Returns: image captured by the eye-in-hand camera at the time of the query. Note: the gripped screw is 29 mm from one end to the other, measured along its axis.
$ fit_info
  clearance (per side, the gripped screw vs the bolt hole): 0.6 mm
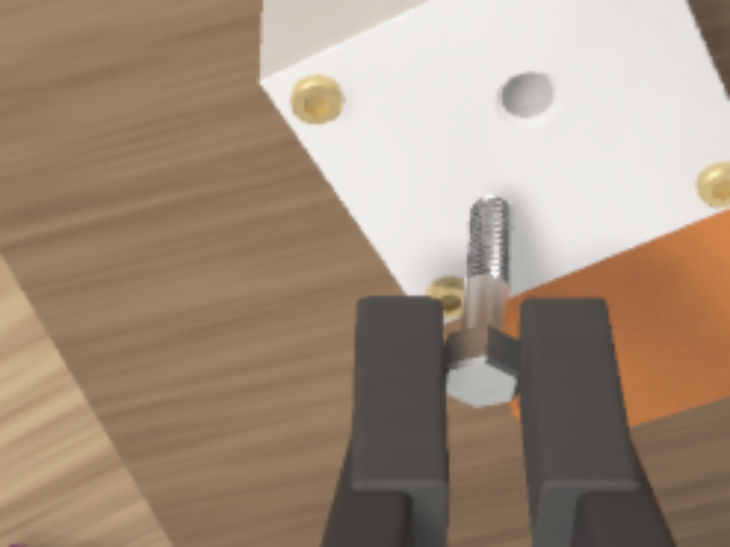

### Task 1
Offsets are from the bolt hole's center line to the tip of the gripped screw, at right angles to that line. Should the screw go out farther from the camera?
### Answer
No

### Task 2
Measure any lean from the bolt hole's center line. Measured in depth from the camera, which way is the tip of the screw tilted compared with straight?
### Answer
Toward the camera

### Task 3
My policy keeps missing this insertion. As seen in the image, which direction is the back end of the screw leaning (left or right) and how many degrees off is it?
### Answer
Left, 10 degrees

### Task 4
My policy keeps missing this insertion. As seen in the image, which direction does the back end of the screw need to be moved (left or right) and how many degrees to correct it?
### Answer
Right, 10 degrees

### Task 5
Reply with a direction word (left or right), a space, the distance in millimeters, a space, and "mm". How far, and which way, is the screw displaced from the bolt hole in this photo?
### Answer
left 7.8 mm

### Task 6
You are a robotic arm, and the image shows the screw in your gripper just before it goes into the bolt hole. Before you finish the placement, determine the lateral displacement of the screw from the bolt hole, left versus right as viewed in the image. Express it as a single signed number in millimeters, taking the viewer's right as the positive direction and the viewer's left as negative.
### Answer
-7.8 mm
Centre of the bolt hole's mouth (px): [529, 100]
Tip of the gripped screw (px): [491, 209]
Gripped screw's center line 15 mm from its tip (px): [486, 295]
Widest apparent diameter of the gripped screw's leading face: 42 px
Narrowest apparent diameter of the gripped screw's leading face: 29 px
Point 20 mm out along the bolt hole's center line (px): [550, 192]
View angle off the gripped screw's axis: 48 degrees
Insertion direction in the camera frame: [-0.06, -0.61, 0.79]
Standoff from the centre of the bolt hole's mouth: 0.0051 m
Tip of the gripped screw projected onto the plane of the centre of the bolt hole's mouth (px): [487, 187]
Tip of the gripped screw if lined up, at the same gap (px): [534, 122]
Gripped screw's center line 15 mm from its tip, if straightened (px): [504, 283]
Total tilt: 13 degrees
